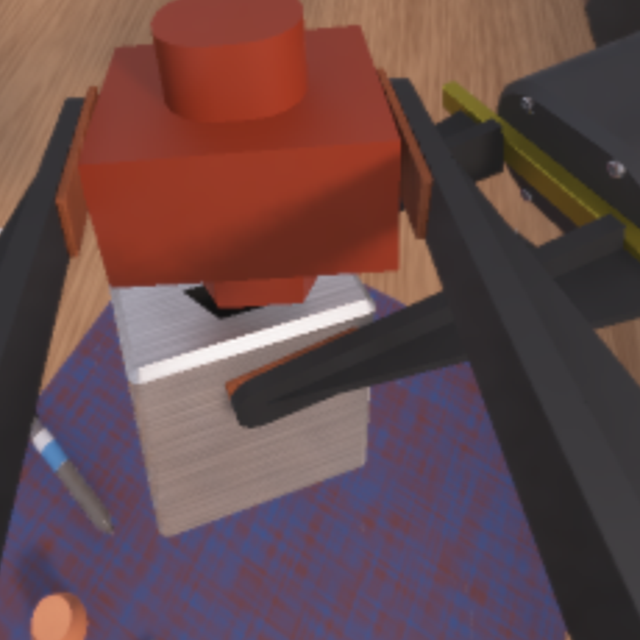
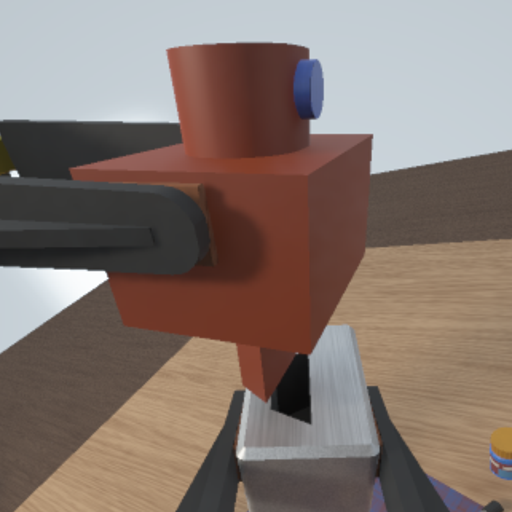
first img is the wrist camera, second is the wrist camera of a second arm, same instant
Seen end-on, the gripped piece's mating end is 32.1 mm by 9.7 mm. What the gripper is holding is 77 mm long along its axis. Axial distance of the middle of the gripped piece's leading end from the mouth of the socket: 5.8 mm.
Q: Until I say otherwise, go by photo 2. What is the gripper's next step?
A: Swing the gripped piece's tail end 3.0° closer to the camera, pivoting on its tip. Roll it 18.5° counterclockwise, as seen from its tail end. Move the gripped piece 6 mm right. Then slide it straight in.
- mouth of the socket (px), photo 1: (254, 289)
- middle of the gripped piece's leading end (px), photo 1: (260, 290)
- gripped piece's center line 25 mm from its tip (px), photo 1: (251, 215)
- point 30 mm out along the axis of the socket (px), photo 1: (249, 200)
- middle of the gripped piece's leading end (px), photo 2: (271, 370)
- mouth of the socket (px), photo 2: (291, 383)
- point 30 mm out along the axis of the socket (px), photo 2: (285, 301)
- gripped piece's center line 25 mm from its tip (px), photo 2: (264, 296)
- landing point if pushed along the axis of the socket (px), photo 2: (272, 383)
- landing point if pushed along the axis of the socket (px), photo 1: (261, 307)
